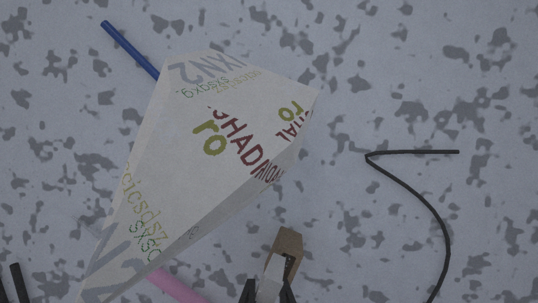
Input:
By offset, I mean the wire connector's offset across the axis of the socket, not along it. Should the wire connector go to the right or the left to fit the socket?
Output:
It should go to the right.
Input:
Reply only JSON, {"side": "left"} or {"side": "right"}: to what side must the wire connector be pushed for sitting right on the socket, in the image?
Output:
{"side": "right"}
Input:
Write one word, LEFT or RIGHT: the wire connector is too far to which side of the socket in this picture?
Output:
LEFT
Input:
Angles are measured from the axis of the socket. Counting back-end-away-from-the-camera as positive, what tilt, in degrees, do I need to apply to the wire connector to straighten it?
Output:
-5 degrees
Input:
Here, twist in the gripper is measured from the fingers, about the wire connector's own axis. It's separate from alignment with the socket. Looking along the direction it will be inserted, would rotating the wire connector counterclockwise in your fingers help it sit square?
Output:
Yes
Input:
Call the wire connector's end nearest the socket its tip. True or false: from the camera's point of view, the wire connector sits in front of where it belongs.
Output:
True
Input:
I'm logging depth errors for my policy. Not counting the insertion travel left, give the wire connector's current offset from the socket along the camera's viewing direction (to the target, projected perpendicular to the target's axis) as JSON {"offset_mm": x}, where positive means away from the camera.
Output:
{"offset_mm": -1.1}
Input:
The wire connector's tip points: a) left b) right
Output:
b
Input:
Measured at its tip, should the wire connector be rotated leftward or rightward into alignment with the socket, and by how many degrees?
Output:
Leftward, 4°
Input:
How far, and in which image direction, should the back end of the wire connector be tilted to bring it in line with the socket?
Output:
4° to the right
